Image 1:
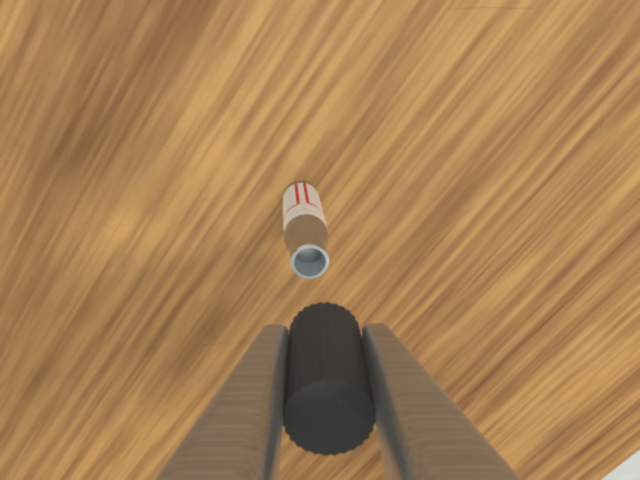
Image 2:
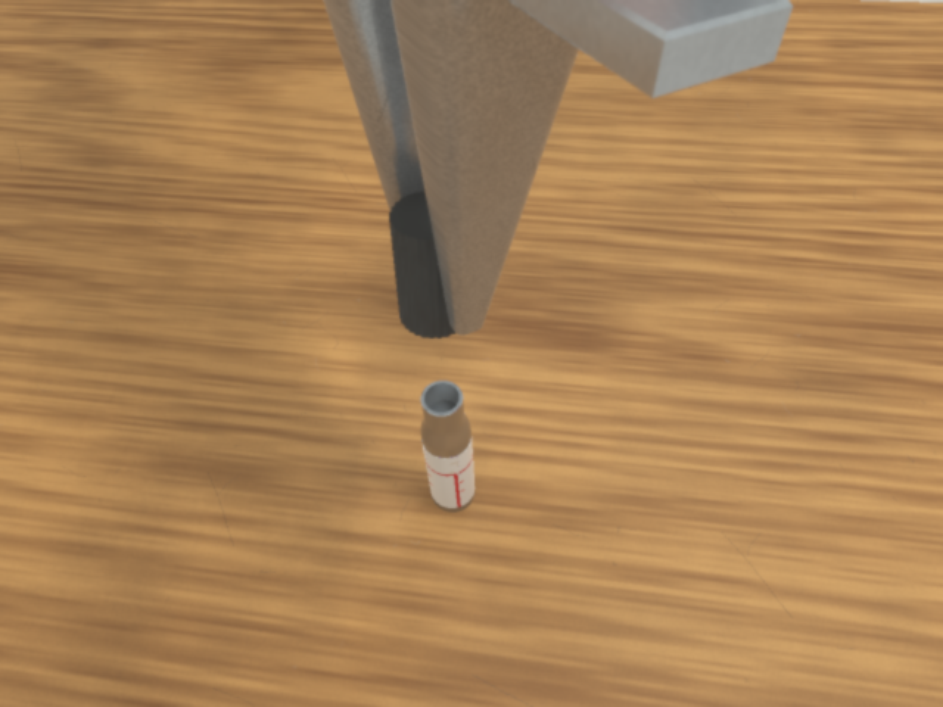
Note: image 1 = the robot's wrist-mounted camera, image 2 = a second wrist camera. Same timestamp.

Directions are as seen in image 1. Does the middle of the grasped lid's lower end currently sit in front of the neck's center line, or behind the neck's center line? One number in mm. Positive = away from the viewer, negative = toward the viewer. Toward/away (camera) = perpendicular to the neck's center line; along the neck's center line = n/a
-0.3

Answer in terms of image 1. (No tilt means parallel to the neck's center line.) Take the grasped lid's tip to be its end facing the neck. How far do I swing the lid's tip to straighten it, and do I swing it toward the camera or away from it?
5°, toward the camera

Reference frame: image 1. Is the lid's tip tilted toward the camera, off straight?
No.

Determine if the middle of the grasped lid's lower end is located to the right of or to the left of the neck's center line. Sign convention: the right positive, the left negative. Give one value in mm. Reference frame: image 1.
+1.0

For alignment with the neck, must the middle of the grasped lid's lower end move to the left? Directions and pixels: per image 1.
yes
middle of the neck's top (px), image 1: (310, 262)
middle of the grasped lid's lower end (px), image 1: (324, 333)
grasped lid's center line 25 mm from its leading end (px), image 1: (328, 406)
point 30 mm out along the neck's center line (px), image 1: (317, 316)
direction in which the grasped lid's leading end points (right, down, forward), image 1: [0.00, -0.34, 0.94]
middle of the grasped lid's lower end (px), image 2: (434, 313)
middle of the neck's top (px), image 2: (441, 397)
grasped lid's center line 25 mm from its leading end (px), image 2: (430, 227)
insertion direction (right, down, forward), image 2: [0.04, 0.59, 0.81]
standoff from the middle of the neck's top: 37.6 mm
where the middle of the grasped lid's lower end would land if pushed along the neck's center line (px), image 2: (444, 399)
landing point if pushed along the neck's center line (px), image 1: (313, 261)
